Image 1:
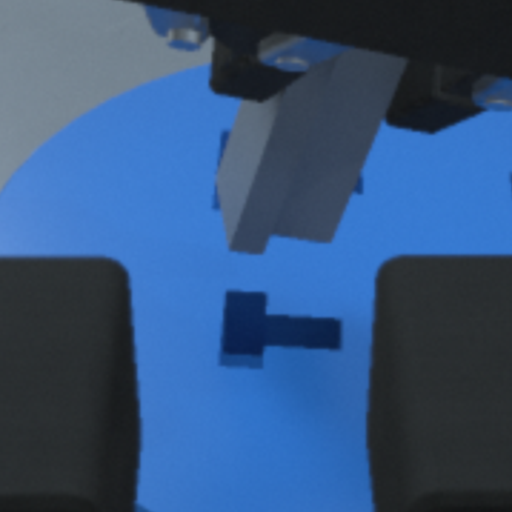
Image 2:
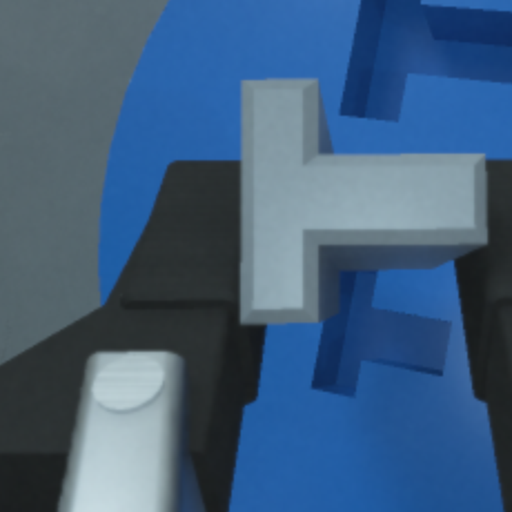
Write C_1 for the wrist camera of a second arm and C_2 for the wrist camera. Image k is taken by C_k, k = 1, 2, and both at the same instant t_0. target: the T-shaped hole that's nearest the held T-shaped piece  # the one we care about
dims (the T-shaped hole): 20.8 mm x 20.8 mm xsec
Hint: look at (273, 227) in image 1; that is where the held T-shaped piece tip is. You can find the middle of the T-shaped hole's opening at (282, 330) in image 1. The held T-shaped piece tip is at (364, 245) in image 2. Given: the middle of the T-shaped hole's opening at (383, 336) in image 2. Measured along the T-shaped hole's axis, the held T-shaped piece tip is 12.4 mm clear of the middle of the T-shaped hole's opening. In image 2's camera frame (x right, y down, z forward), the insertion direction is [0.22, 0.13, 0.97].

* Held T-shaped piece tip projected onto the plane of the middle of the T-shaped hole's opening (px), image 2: (382, 255)
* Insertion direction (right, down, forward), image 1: [-0.05, 0.73, 0.68]
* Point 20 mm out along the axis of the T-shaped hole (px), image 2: (351, 335)
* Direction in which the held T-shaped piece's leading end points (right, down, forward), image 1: [-0.30, 0.69, 0.66]
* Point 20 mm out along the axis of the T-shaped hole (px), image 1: (288, 235)

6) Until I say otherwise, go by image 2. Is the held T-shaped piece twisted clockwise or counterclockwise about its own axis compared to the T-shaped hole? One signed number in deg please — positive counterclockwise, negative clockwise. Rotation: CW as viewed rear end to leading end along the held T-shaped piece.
10.9
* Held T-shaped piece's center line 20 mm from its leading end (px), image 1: (309, 132)

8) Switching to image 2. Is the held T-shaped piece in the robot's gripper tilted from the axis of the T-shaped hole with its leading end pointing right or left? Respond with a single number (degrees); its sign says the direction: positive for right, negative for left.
-13.8

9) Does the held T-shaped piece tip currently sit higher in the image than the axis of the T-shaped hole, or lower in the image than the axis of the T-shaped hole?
Higher

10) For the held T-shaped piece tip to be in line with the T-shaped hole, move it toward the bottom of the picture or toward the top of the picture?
Down

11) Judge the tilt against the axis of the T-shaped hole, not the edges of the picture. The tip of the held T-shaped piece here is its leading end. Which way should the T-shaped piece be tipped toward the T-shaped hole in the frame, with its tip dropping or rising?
dropping

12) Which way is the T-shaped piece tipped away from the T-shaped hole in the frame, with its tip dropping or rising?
rising
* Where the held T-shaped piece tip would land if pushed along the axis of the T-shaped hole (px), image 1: (270, 284)
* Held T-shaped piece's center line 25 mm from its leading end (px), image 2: (364, 229)
